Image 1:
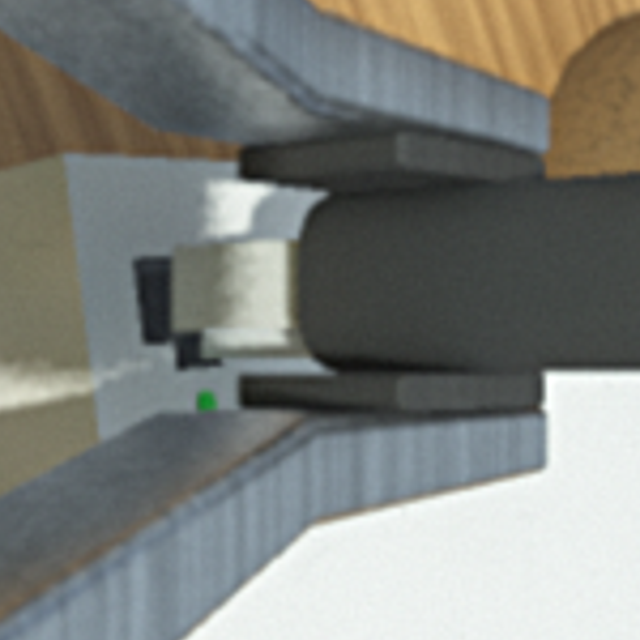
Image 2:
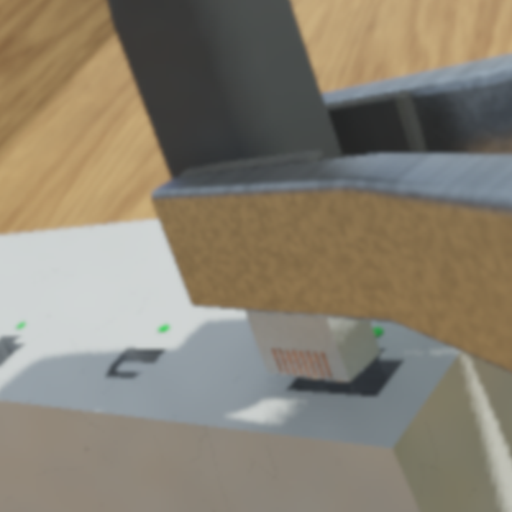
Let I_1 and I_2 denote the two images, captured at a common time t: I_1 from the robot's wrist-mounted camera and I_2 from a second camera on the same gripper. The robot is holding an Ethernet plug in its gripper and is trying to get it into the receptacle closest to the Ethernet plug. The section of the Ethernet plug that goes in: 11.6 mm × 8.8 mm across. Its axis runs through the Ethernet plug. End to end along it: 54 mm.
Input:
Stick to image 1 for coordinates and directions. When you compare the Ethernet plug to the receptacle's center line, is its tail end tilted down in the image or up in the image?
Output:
down
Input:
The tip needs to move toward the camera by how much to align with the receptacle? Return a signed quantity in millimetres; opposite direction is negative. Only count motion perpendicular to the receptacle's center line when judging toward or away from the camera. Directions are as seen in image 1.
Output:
1.8
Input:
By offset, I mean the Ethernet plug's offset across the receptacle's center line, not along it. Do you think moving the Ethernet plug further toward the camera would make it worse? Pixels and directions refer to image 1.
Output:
No
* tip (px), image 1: [222, 290]
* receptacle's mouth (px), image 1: [191, 299]
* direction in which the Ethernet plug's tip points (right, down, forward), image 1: [-0.82, 0.01, 0.57]
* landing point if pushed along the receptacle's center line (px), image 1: [206, 293]
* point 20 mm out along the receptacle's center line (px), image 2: [282, 236]
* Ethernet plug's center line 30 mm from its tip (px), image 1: [532, 279]
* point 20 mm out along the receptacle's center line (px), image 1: [383, 263]
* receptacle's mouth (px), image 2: [343, 375]
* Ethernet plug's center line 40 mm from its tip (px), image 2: [214, 57]
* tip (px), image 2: [323, 364]
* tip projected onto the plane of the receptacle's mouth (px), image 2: [328, 376]
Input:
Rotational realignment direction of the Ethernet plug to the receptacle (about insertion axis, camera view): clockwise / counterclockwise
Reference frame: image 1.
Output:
counterclockwise
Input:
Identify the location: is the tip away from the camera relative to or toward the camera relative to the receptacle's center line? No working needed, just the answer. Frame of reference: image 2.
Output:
away
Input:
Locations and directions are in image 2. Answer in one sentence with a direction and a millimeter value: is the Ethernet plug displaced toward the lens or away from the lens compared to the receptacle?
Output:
It is displaced 0.9 mm away from the lens.
